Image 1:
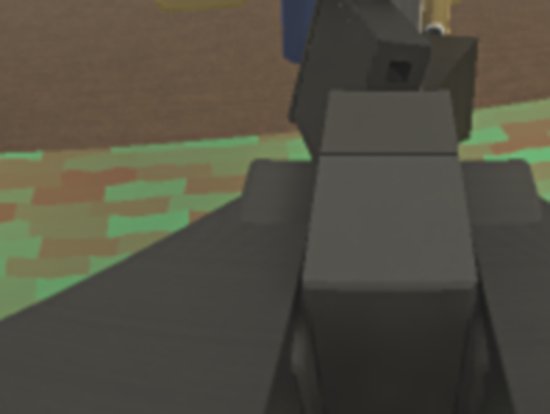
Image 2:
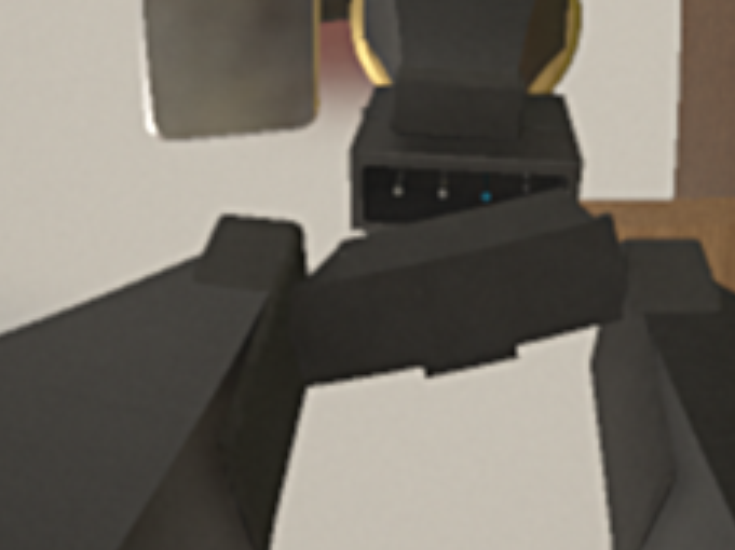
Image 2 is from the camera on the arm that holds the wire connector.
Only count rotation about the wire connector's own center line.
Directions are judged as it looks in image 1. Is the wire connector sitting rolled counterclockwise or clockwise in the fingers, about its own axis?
clockwise
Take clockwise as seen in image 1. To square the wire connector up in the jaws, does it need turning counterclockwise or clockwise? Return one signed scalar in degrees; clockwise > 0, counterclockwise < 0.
-17
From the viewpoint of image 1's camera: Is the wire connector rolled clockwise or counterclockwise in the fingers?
clockwise
